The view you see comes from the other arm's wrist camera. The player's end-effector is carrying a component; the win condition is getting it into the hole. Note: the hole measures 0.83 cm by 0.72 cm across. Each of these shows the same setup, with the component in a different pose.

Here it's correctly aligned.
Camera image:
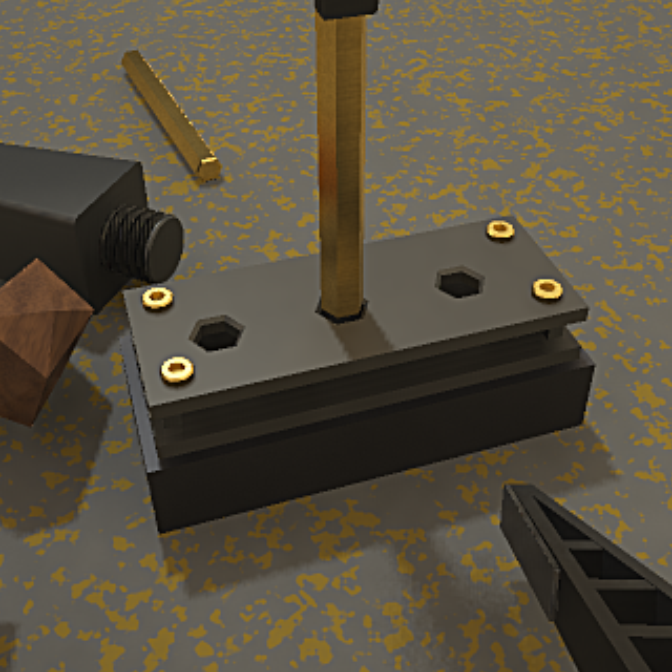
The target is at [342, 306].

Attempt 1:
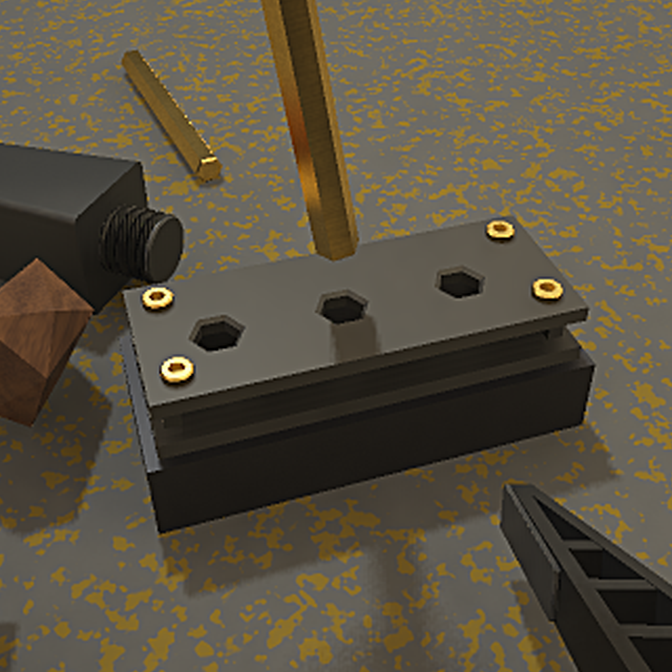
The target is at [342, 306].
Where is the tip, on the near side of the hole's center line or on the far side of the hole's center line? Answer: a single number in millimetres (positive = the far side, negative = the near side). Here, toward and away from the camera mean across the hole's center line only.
2
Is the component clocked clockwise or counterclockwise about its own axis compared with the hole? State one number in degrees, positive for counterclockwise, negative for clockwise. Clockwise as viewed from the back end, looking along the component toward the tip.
-0.5
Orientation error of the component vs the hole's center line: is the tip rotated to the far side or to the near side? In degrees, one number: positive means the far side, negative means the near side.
2.2
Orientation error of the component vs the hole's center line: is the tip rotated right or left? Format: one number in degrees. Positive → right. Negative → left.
8.6

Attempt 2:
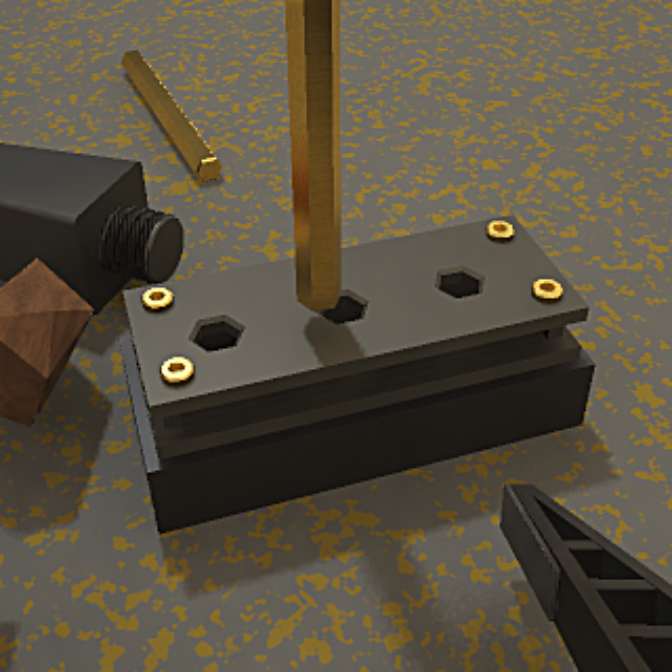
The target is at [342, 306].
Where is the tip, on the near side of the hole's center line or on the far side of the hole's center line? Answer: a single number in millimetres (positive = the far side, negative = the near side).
-3
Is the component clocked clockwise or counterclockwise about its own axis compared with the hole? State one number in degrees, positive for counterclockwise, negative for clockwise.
-4.6
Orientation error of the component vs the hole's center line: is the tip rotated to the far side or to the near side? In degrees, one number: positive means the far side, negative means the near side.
0.0
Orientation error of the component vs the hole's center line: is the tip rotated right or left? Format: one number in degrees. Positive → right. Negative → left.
0.0

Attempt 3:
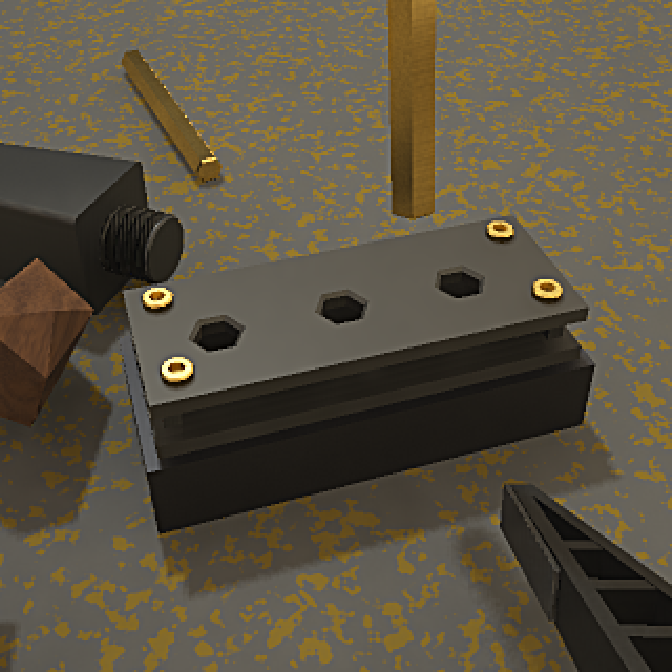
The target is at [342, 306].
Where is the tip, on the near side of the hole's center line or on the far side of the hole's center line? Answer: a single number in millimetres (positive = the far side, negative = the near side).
-2
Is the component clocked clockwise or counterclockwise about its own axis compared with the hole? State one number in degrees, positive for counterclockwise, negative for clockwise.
9.4
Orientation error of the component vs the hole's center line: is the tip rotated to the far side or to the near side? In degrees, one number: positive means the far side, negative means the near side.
-7.0
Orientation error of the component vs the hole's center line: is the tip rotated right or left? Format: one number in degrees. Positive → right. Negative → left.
2.6

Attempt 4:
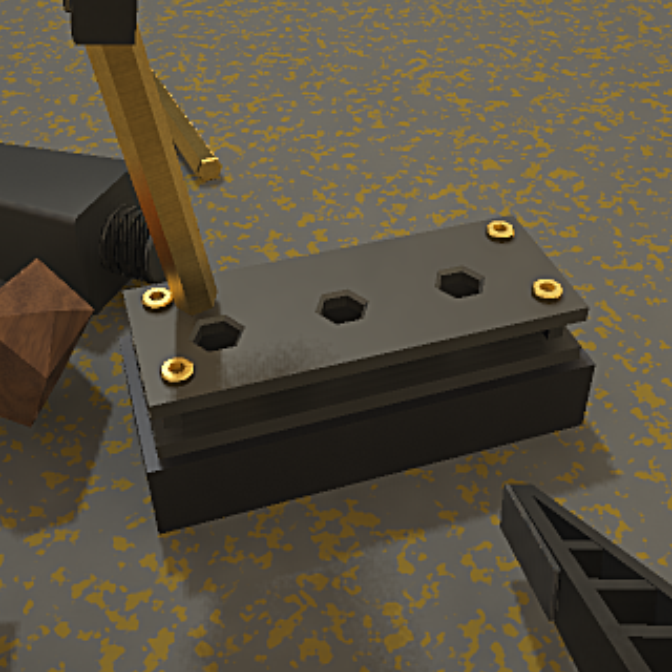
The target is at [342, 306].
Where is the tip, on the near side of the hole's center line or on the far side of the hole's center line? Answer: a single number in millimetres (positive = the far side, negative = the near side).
3
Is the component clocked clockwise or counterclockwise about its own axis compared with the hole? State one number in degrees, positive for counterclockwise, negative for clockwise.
4.6
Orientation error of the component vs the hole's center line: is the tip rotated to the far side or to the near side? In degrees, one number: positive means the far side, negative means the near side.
7.1
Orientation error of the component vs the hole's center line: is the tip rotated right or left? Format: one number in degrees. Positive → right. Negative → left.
7.1

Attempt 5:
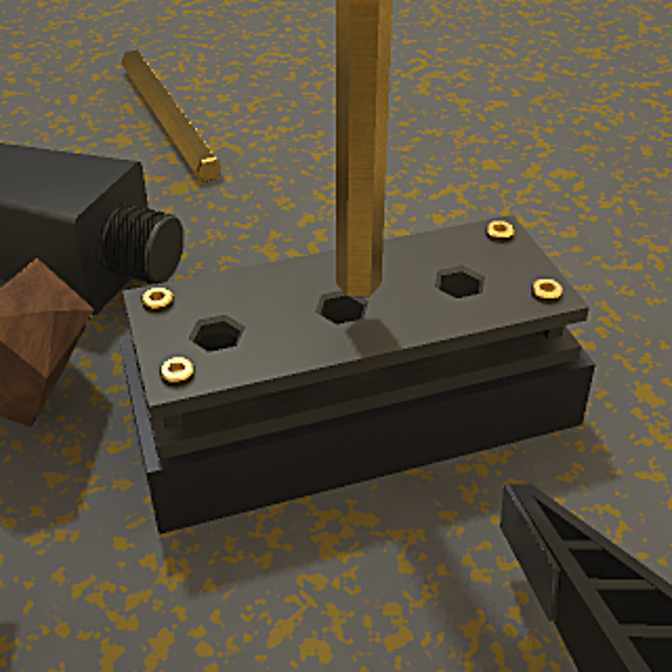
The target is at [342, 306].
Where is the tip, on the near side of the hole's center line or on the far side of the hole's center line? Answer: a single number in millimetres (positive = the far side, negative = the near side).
-3
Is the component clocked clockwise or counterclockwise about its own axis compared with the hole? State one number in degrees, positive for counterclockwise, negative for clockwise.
-18.8
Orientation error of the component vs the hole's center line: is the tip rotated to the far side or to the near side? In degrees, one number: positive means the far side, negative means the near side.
1.3
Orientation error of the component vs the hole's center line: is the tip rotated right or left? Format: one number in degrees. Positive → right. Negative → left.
-0.4

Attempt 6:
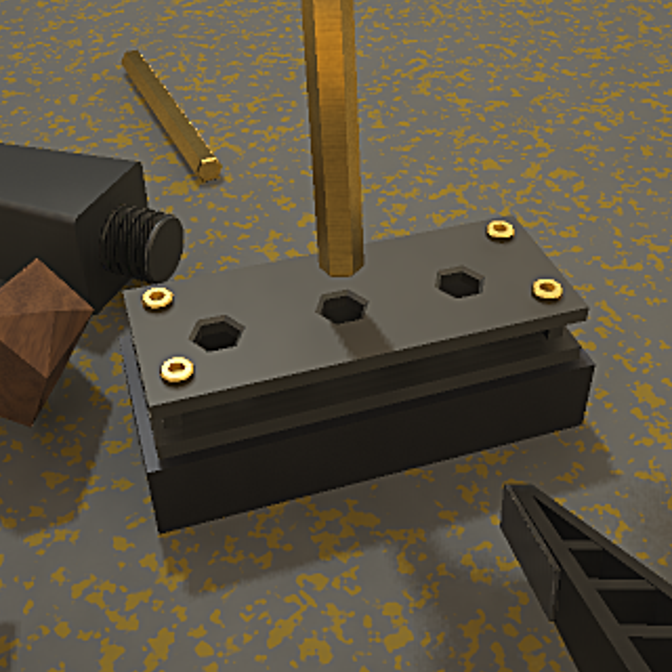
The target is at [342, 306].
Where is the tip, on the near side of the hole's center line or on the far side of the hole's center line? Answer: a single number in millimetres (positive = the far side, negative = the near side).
0
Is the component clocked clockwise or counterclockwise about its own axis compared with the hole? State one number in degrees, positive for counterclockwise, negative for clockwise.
-17.5
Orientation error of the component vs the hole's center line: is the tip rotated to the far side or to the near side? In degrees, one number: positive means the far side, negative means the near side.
-7.0
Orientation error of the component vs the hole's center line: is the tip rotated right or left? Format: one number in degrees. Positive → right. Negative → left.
2.5

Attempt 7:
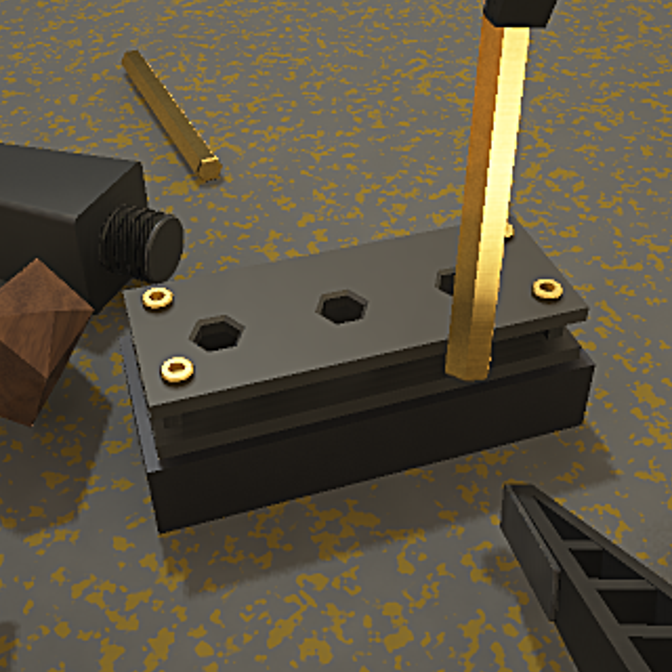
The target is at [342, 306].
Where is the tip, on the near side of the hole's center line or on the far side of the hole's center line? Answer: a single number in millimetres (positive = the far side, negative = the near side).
-16
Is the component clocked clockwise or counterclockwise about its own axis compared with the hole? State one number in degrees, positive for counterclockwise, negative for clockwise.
-1.0
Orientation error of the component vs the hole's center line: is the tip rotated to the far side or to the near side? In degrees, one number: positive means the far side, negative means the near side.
-19.0
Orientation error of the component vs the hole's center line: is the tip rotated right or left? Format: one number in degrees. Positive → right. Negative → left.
-2.2
